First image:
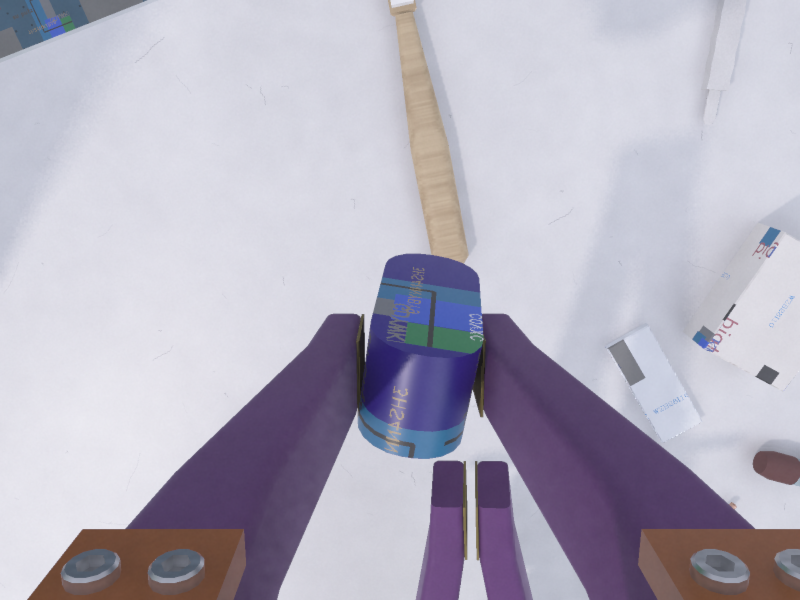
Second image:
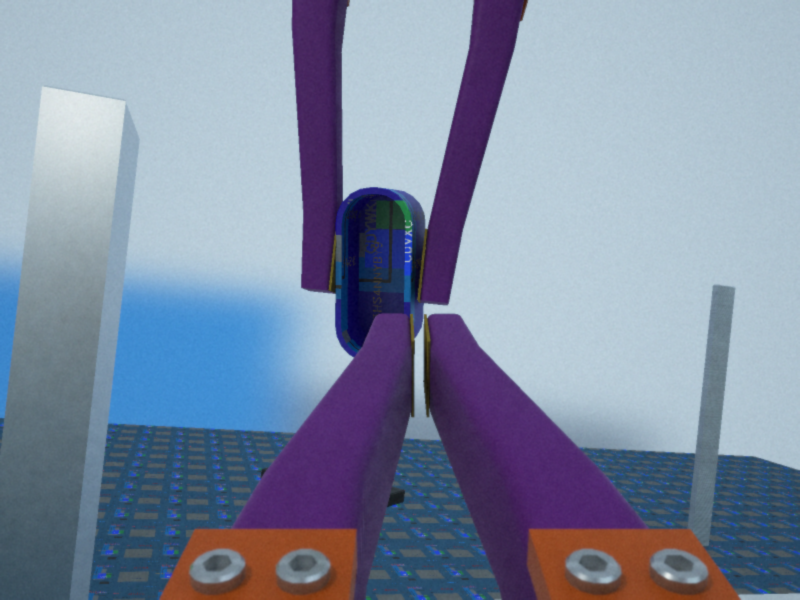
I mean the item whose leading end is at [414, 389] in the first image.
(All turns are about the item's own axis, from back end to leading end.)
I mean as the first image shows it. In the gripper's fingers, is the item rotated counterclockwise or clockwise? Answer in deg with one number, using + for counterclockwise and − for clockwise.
-4
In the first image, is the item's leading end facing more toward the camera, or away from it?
Away
